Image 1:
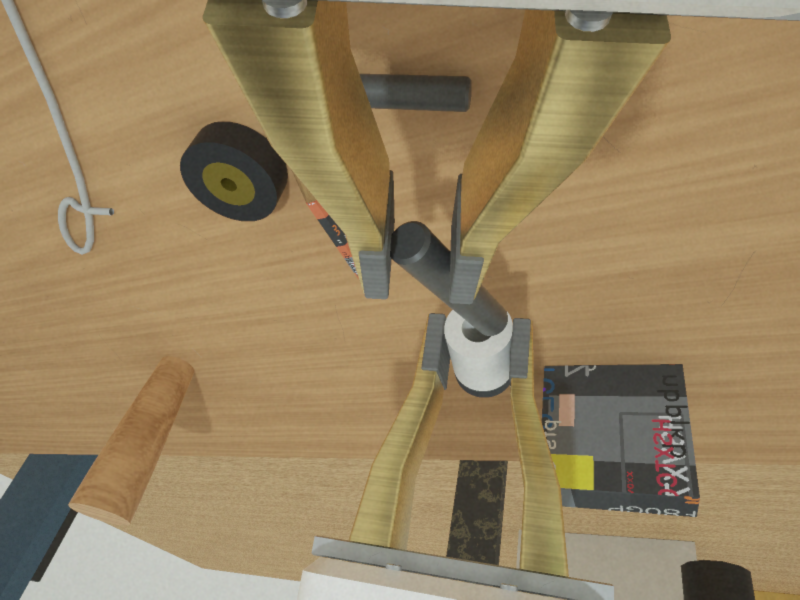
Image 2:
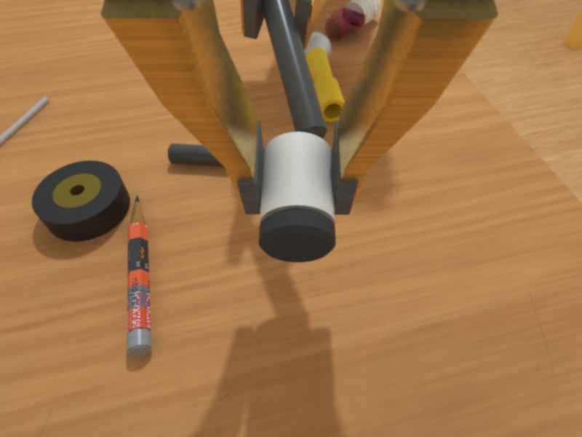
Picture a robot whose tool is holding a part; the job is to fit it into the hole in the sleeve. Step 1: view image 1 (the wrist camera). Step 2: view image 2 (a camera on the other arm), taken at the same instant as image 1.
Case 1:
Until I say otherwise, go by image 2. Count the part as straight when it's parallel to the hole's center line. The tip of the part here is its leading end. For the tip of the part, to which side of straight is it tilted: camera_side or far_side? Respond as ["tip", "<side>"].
["tip", "far_side"]
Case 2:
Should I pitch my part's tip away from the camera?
No.
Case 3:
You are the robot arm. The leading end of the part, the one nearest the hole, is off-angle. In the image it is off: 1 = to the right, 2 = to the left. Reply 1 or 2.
1
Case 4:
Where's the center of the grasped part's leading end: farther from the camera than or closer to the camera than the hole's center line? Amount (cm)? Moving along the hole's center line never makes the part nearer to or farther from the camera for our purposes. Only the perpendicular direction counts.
closer, 0.10 cm
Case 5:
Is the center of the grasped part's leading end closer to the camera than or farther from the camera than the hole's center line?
closer
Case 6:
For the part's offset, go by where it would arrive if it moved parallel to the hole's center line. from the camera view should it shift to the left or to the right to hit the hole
to the left
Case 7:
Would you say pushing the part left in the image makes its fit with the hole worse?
No
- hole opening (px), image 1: (478, 327)
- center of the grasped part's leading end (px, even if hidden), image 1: (492, 320)
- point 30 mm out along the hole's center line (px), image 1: (471, 281)
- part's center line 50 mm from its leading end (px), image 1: (435, 267)
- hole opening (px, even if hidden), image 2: (297, 155)
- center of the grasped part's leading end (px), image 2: (312, 137)
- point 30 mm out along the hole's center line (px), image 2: (298, 96)
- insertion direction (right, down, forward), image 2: [-0.01, 0.86, -0.50]
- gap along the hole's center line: 0.78 cm
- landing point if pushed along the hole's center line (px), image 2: (313, 153)
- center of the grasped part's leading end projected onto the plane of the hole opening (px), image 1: (493, 331)
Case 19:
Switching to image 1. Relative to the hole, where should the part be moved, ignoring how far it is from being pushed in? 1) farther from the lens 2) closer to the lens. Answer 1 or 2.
1
